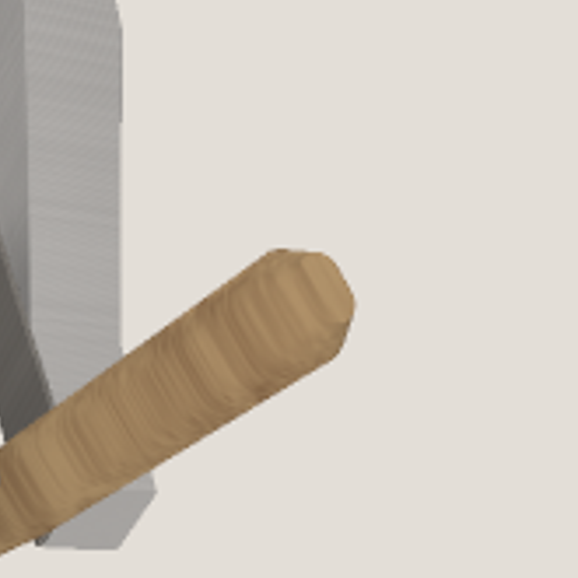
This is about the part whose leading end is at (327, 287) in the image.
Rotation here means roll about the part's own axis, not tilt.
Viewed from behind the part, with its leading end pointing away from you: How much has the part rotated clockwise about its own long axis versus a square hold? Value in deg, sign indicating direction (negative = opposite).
28.5
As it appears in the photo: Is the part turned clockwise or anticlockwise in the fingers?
anticlockwise
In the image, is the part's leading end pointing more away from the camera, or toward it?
toward
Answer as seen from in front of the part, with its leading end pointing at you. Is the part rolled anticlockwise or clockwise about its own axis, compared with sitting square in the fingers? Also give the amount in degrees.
28.5 deg anticlockwise
